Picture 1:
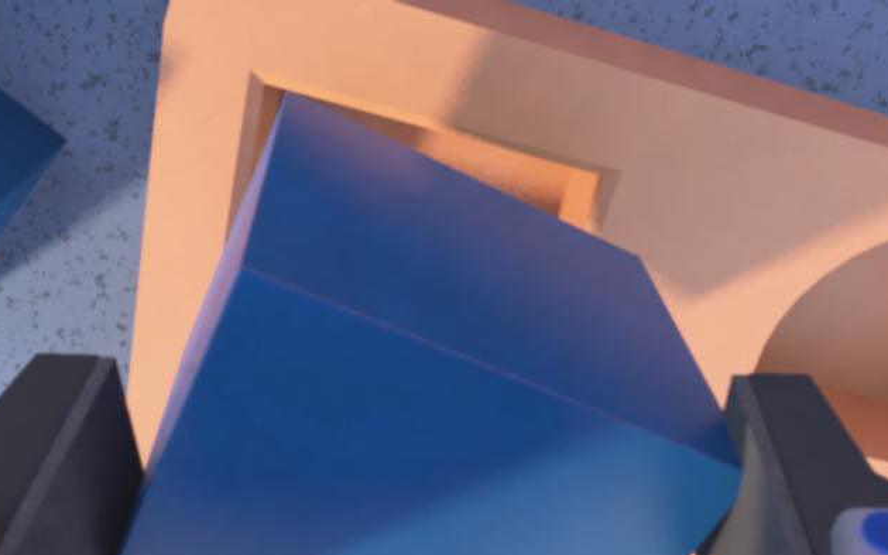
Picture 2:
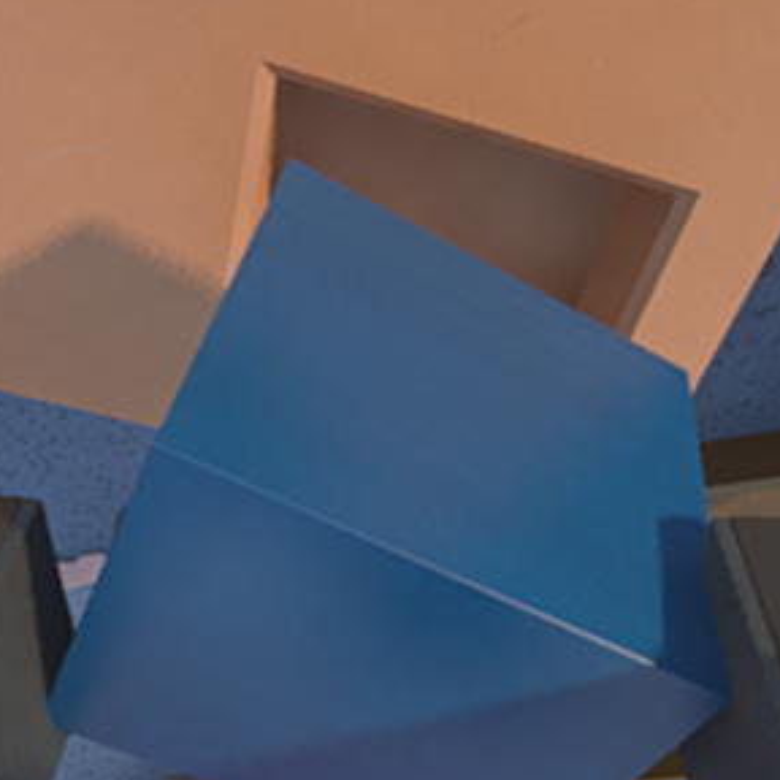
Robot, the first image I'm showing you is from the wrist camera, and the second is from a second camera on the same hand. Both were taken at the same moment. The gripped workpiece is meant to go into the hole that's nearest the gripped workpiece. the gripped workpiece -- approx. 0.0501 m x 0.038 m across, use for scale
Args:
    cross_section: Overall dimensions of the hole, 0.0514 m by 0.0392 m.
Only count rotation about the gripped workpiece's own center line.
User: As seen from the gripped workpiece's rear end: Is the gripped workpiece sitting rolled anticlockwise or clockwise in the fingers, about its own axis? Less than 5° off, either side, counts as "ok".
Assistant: clockwise
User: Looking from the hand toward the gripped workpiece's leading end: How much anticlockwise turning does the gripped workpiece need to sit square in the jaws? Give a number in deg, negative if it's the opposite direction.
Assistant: 26
